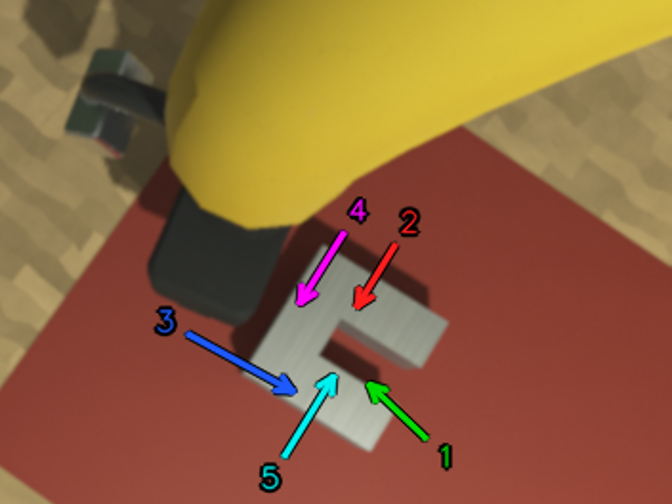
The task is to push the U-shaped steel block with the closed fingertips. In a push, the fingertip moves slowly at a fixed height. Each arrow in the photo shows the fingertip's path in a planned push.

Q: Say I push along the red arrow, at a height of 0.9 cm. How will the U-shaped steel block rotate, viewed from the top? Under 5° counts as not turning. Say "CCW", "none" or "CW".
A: none
